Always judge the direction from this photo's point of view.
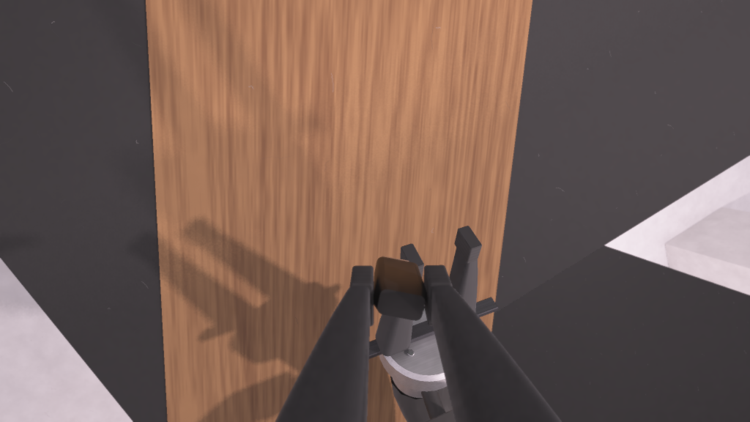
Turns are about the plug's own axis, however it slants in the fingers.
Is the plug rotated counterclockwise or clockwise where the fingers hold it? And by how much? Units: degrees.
clockwise, 12 degrees
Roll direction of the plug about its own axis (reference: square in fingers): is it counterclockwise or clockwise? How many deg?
clockwise, 12 degrees
